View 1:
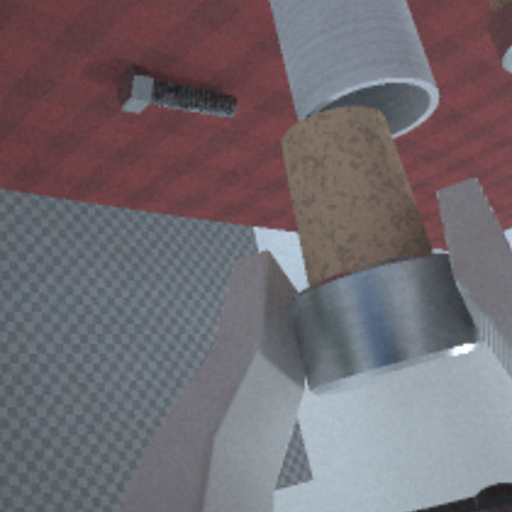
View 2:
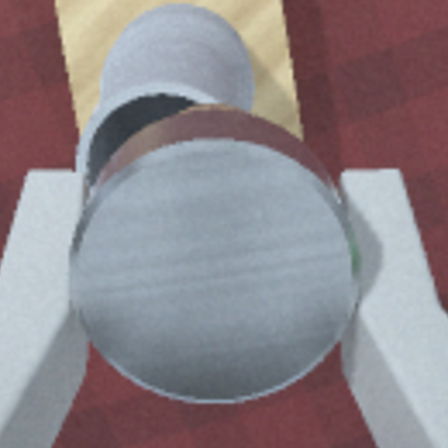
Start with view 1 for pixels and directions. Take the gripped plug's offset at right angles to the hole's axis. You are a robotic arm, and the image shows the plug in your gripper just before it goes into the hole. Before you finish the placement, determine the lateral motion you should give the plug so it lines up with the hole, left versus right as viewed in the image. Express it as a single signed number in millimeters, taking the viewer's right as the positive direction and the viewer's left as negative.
+7.5 mm

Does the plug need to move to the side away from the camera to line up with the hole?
No

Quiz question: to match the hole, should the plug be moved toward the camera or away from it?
Toward it
